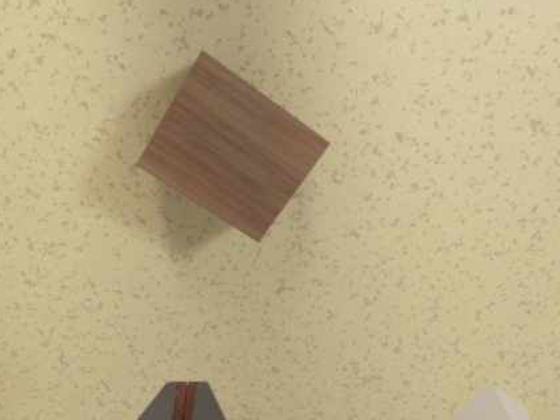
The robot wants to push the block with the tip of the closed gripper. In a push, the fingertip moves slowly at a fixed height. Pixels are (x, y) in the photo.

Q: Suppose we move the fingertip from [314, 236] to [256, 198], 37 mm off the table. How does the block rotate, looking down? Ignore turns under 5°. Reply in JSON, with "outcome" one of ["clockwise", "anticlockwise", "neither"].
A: {"outcome": "clockwise"}

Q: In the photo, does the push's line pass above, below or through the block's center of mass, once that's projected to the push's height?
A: Below it

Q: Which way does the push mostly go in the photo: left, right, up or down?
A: left
